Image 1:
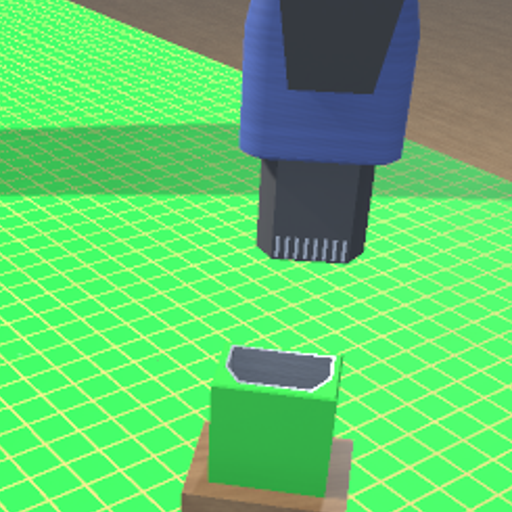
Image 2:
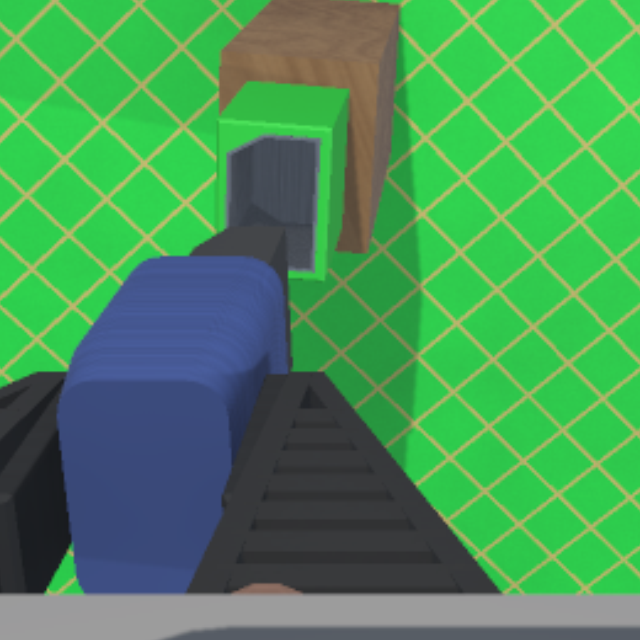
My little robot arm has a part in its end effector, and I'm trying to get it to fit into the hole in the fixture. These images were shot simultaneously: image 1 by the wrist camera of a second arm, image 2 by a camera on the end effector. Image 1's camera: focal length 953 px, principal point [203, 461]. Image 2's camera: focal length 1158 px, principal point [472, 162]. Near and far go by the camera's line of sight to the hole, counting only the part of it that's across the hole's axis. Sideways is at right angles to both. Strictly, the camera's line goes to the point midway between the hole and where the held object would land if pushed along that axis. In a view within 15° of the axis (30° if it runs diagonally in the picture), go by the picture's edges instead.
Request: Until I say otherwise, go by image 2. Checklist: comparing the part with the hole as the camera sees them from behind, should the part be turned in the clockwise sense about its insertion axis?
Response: Yes
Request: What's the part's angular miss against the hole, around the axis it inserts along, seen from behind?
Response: 5 degrees counterclockwise
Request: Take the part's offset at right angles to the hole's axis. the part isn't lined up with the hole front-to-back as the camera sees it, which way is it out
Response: back, away from the camera
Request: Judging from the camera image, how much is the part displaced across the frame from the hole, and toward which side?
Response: 2 mm toward the right
